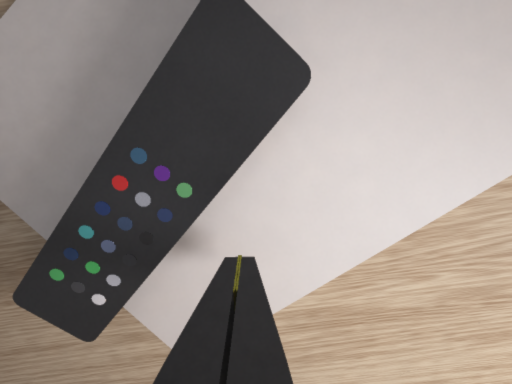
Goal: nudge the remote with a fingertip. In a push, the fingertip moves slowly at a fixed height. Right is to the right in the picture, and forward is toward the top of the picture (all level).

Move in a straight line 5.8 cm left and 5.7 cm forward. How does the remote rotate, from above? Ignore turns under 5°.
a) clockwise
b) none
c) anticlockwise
c
